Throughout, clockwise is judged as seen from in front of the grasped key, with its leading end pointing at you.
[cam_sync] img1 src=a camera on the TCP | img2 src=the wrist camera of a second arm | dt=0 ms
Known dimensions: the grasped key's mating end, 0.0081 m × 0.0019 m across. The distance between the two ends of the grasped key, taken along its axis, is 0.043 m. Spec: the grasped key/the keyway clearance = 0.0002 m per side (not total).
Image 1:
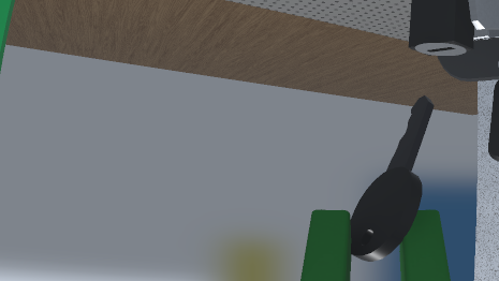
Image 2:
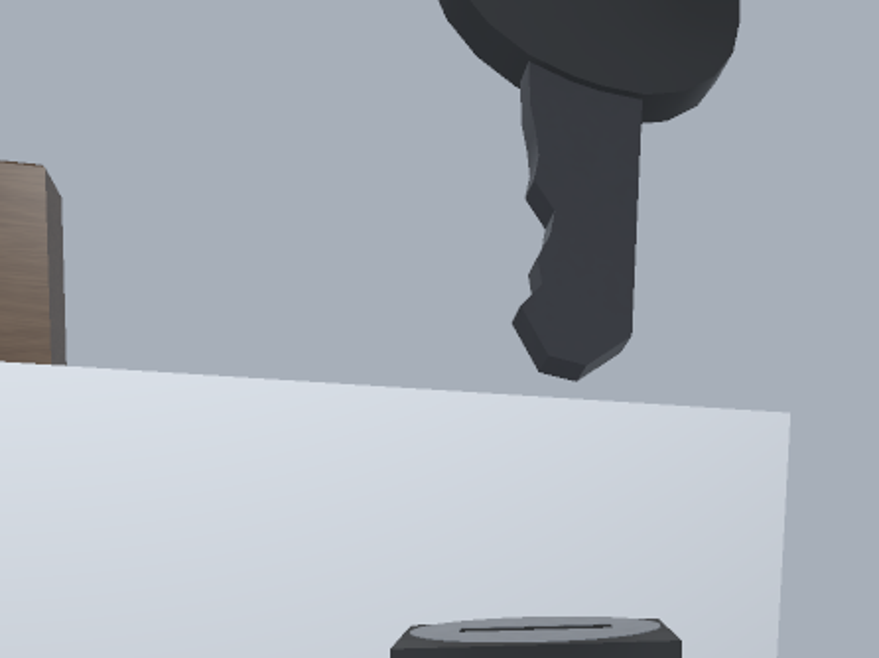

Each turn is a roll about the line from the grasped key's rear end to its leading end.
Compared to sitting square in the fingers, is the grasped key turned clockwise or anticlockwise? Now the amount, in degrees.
Anticlockwise, 34.8°
